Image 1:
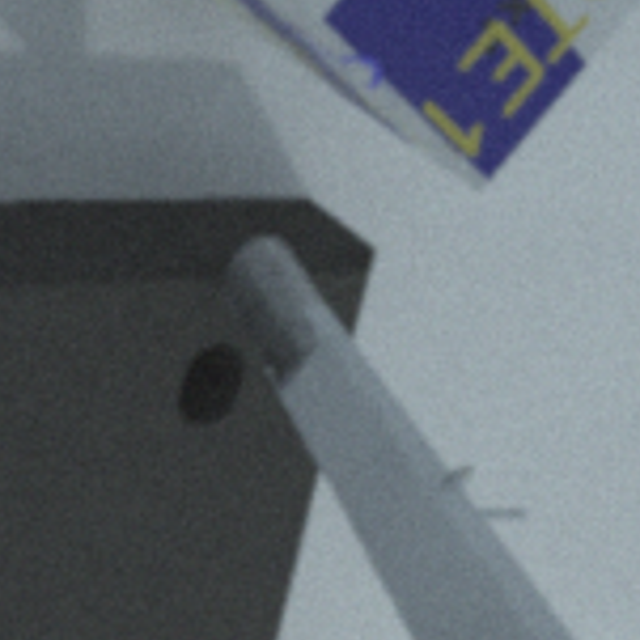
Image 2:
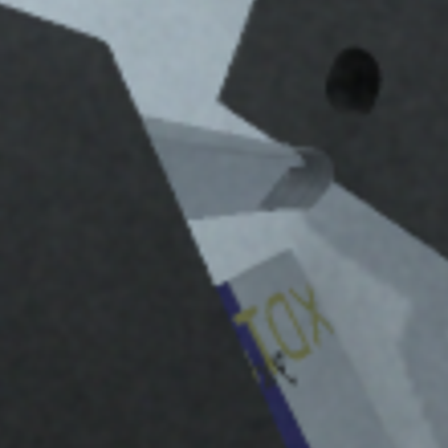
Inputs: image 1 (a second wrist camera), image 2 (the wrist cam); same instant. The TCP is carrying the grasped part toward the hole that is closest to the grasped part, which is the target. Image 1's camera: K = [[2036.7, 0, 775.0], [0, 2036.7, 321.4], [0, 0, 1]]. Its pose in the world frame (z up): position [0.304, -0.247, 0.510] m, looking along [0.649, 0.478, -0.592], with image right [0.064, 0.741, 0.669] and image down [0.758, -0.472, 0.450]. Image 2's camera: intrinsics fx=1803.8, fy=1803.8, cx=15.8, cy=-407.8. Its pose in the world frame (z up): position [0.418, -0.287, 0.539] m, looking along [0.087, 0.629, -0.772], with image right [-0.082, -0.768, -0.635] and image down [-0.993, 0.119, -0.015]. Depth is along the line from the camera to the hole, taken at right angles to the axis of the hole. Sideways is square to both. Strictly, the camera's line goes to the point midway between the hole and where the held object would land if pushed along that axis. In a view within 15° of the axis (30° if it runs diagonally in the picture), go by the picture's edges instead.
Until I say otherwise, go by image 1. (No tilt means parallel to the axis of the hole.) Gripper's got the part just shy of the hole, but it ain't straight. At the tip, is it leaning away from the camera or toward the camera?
Toward

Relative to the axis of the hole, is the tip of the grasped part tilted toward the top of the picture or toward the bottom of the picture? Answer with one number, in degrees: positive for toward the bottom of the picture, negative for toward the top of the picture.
-13

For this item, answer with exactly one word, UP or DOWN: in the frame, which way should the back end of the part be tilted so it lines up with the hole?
UP

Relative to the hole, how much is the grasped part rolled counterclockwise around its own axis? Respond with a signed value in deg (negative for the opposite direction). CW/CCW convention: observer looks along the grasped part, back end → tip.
-11

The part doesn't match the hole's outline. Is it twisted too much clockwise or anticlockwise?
clockwise

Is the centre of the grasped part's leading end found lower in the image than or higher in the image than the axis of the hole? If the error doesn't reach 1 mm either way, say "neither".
higher

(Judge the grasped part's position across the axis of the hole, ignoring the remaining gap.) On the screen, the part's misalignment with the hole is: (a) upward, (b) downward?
(a) upward

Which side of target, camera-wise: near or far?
Near.

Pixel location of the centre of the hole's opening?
[211, 385]

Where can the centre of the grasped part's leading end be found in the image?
[251, 266]

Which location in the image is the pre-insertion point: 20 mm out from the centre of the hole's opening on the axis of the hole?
[384, 545]

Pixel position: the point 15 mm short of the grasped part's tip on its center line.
[360, 437]

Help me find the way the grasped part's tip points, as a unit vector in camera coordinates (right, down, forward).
[-0.55, -0.69, 0.48]

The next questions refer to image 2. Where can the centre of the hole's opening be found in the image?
[353, 83]

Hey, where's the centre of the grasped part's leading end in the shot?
[307, 179]

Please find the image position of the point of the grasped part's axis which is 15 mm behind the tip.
[228, 176]

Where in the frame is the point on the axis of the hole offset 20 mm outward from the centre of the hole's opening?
[215, 138]

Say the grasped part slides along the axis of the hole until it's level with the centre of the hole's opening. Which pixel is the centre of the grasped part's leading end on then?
[313, 176]

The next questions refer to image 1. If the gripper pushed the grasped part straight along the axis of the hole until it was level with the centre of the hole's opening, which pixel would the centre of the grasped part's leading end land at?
[244, 260]

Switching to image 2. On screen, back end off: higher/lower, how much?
Higher, 10°

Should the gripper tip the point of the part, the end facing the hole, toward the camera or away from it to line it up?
Toward the camera

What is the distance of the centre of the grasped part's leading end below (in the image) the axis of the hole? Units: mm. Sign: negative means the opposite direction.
5.3

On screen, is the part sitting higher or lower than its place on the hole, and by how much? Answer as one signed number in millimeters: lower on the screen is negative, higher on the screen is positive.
-5.3 mm

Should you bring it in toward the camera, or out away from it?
In toward the camera

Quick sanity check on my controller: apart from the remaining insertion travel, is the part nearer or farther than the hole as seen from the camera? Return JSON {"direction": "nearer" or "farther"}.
{"direction": "farther"}
